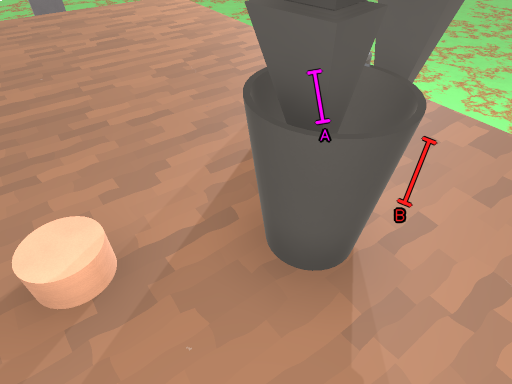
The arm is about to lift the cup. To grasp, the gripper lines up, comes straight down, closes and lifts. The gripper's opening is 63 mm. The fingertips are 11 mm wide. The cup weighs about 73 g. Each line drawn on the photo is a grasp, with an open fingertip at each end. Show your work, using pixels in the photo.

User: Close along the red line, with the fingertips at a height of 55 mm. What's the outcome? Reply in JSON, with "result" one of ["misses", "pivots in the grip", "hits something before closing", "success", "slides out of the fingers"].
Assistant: Open fingertips: (404, 202) and (429, 140)
Way in: a finger hits the cup at (419, 119).
Answer: {"result": "hits something before closing"}
